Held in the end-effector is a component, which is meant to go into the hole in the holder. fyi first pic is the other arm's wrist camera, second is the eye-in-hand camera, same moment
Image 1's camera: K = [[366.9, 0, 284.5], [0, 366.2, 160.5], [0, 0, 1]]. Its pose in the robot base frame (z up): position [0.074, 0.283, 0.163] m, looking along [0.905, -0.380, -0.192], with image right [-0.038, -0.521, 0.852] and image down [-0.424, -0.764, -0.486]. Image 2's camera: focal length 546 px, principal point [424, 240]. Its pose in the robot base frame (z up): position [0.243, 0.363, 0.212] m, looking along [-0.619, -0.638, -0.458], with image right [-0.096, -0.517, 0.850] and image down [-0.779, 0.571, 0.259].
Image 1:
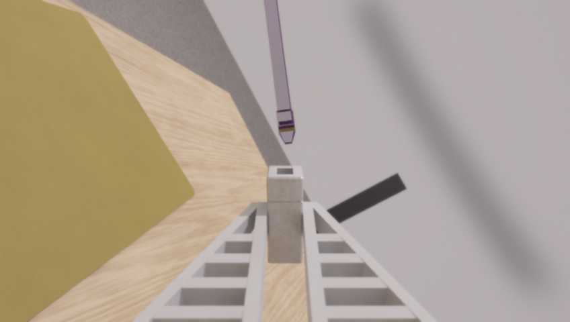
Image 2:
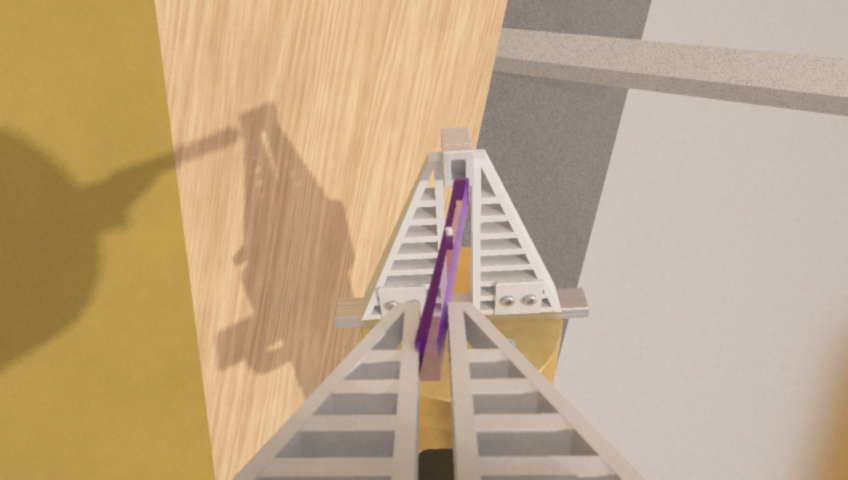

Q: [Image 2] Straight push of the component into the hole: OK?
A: No. Tilt the component's rear end 7° right and 2° away from the camera, pivoting on its tip. Shift the component 0.7 mm left and 1.6 mm toward the camera. Then slide it straight in.

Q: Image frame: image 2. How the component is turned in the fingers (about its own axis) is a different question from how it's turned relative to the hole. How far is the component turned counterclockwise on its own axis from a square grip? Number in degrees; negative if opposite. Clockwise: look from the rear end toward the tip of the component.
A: 4

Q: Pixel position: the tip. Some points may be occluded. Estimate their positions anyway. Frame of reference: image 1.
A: [288, 143]

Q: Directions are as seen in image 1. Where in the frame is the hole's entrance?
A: [285, 171]

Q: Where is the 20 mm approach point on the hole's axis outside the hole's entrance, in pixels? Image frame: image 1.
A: [285, 93]

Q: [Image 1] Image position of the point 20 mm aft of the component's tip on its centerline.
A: [278, 62]

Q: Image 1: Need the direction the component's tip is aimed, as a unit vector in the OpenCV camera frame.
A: [0.13, 0.97, 0.23]

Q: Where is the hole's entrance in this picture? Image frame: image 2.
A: [458, 169]

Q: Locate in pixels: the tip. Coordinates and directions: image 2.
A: [463, 184]

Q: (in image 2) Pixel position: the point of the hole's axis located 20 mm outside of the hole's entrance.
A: [462, 197]

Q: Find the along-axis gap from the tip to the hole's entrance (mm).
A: 7.8 mm

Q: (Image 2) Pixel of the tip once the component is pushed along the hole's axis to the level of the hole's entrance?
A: [461, 174]

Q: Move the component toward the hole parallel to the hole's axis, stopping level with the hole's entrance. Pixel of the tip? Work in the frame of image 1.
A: [288, 172]

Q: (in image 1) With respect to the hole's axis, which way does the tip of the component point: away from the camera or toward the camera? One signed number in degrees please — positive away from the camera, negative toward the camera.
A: -1
